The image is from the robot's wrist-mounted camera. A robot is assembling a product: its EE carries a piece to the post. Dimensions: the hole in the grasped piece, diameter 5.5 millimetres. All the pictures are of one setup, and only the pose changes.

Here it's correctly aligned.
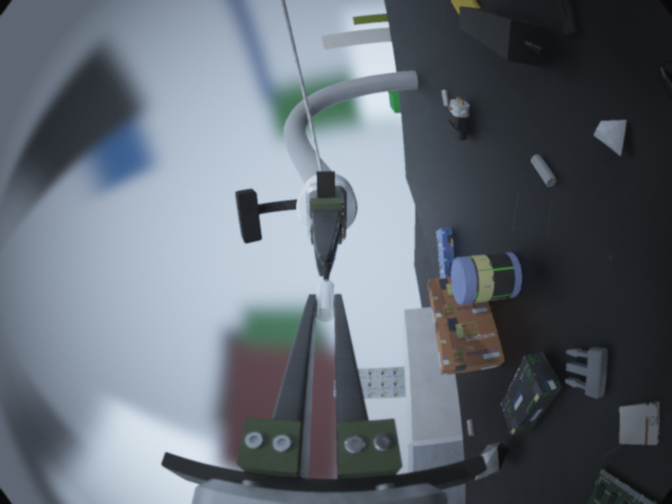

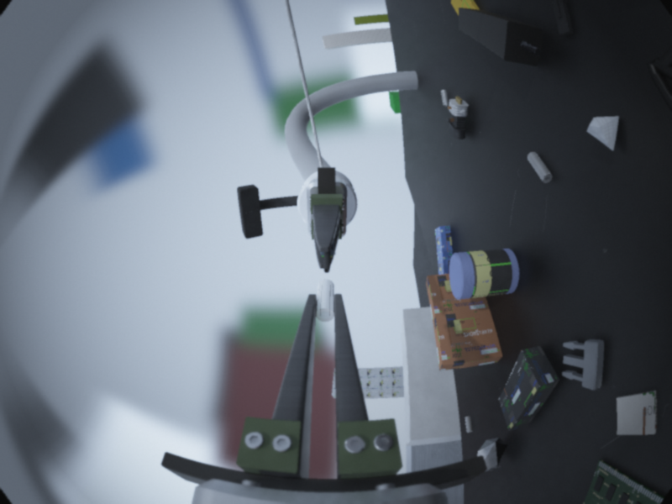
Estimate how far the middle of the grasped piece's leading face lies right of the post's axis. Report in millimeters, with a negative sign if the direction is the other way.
-0.1
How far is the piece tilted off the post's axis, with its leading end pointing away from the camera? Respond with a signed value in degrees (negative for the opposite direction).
0
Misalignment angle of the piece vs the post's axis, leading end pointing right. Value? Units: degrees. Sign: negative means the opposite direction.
0
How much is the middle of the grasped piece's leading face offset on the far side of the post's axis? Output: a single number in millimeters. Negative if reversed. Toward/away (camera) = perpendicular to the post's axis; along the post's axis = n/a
2.8
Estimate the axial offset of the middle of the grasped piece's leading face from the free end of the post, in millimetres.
13.5 mm
